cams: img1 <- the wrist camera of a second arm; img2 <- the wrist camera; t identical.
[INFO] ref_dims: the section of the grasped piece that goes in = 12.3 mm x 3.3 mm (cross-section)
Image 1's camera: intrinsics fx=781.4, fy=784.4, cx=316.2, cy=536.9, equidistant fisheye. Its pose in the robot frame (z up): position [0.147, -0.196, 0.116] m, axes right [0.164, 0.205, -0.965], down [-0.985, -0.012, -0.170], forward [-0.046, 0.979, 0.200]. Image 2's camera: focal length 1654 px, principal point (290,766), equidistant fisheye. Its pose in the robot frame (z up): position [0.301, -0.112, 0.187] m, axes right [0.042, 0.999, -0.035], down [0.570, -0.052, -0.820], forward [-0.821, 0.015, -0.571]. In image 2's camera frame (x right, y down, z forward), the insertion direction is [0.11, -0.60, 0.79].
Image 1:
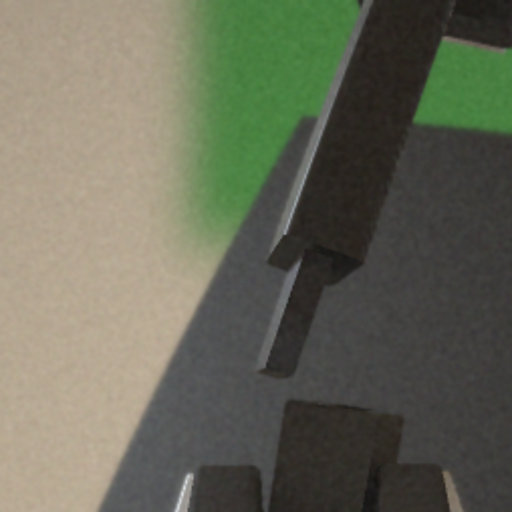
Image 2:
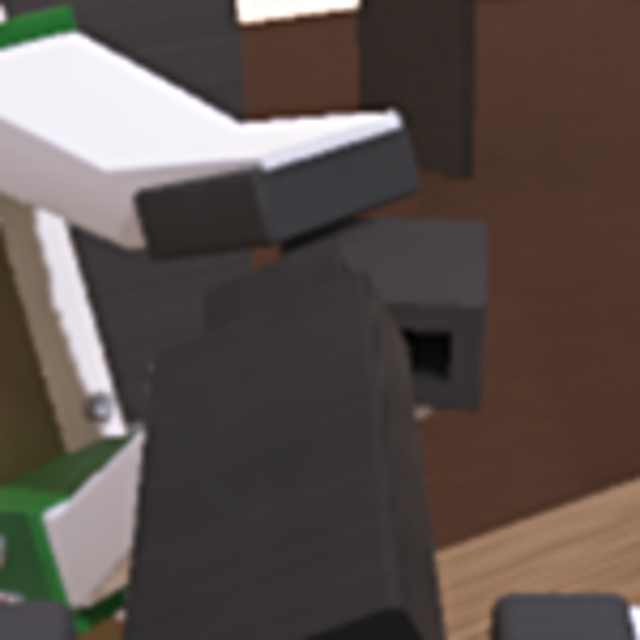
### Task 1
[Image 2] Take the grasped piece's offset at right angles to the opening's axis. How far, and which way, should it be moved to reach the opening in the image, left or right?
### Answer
10.0 mm right
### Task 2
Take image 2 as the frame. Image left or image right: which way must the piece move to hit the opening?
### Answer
Image right
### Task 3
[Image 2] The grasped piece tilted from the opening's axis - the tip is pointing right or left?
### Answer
left
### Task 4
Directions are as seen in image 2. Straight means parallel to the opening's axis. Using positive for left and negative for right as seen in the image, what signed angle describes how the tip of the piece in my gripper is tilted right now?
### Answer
8°
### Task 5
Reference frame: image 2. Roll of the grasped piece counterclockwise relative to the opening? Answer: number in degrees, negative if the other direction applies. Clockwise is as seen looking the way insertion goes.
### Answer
25
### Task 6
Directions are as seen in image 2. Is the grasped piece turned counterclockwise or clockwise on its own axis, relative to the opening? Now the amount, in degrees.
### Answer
25° counterclockwise
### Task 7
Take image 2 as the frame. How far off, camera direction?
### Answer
6.0 mm too close to the camera.
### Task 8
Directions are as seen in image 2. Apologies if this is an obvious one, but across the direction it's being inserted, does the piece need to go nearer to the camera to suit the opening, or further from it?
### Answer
further
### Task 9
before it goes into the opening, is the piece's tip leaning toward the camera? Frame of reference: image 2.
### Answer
yes
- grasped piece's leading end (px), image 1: (272,374)
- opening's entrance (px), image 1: (350,407)
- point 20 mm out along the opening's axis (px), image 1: (377,249)
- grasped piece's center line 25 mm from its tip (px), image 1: (340,179)
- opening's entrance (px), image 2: (374,353)
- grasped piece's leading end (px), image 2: (277,277)
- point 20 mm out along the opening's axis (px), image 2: (358,448)
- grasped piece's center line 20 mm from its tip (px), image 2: (279,395)
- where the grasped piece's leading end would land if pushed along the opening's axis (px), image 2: (280,268)
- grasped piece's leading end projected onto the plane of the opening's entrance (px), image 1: (269,395)
